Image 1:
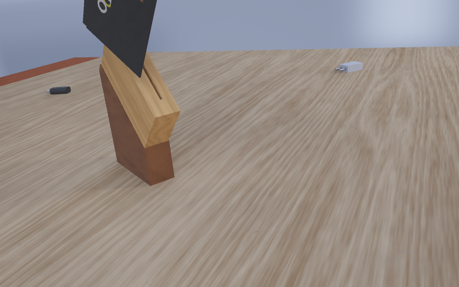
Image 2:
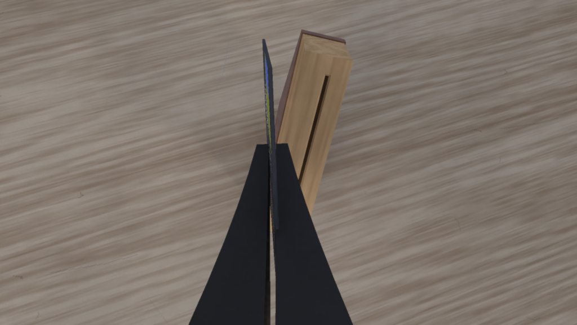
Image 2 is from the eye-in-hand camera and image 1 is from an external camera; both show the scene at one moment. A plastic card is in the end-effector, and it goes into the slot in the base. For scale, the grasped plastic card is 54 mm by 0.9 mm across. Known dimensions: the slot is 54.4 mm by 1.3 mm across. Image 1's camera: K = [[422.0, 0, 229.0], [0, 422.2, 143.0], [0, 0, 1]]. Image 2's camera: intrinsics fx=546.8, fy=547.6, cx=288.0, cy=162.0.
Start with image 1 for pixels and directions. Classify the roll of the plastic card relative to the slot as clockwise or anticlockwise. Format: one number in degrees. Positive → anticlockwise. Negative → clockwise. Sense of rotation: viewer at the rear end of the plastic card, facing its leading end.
15

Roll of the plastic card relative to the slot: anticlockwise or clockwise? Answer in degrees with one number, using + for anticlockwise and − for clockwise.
15

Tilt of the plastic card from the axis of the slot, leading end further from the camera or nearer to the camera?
Nearer

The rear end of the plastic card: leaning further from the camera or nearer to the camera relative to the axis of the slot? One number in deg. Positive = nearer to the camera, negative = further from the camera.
-7

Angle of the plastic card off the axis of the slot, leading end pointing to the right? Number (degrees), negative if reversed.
2

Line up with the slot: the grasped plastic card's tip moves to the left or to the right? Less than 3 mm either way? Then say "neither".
Right

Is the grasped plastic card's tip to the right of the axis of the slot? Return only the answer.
No

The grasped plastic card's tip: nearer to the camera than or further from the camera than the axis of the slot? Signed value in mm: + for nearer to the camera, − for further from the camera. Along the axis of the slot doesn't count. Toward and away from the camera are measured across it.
1.3

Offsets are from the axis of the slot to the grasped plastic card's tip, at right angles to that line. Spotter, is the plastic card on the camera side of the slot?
Yes
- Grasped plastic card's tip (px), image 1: [110, 50]
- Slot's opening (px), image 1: [142, 65]
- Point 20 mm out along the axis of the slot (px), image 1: [148, 43]
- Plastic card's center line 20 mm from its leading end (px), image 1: [114, 23]
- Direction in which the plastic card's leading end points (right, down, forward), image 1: [-0.31, 0.62, 0.73]
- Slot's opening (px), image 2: [309, 145]
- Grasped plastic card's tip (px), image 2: [267, 117]
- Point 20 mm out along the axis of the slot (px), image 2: [310, 166]
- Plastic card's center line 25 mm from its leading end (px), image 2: [268, 133]
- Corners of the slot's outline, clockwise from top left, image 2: [324, 78], [328, 79], [294, 207], [291, 206]
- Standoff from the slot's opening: 7.5 mm
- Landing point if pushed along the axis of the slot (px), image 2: [267, 111]
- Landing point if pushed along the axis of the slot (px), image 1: [109, 58]

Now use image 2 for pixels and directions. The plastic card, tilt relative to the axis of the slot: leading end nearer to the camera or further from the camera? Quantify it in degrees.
6 deg further

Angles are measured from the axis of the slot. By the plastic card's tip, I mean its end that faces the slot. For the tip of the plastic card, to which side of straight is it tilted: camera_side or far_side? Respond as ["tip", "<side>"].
["tip", "far_side"]

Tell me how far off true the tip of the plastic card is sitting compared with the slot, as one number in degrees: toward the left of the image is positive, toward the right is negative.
4°
